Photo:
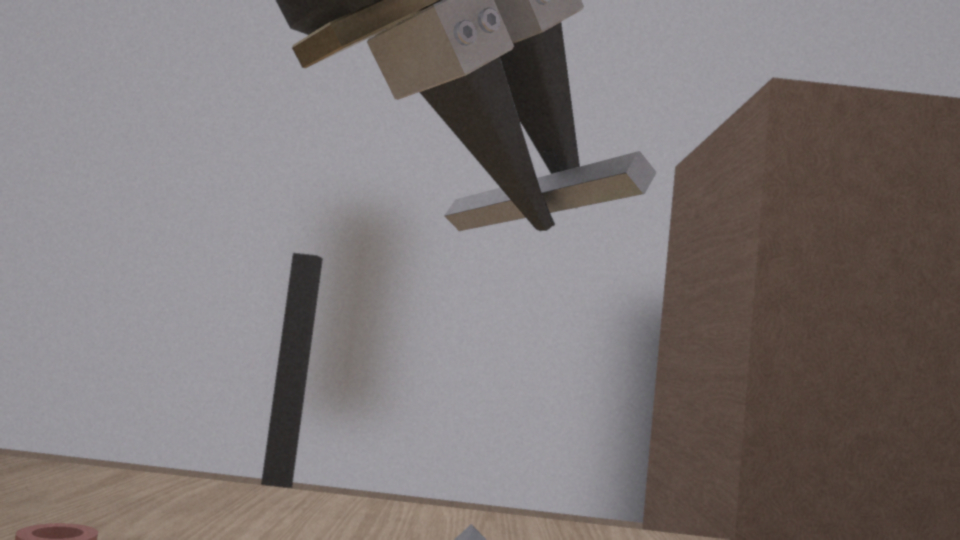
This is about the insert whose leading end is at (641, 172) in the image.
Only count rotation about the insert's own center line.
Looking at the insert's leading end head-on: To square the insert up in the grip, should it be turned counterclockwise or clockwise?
clockwise
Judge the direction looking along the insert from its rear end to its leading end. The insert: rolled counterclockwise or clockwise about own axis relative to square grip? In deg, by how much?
19° clockwise
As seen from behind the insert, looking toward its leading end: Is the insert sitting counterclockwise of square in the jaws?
no
